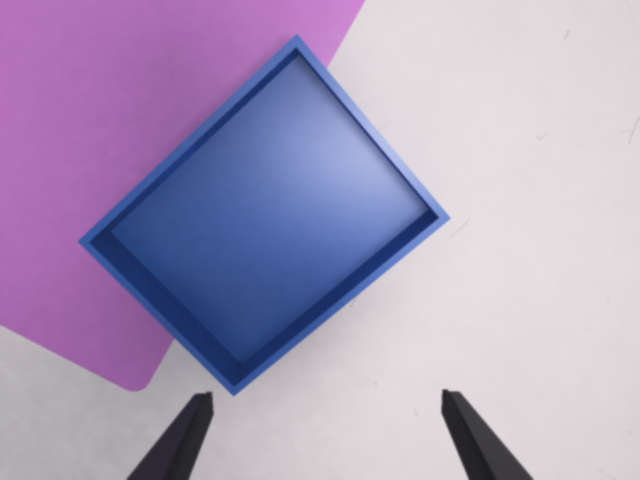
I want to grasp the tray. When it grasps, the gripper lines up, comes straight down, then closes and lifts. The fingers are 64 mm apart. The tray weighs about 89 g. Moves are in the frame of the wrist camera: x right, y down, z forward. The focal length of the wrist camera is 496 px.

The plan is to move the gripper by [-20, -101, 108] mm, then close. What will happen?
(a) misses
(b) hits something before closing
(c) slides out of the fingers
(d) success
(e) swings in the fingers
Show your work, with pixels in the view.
Open fingertips: [220, 129] and [348, 127]
Their height above the table: 10 mm
Way in: a finger hits the tray at [211, 126].
Answer: b

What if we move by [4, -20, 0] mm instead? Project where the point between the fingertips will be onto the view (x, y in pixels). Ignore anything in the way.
[340, 331]

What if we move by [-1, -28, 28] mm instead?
[323, 290]

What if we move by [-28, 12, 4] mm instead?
[230, 437]

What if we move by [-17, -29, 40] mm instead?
[278, 285]
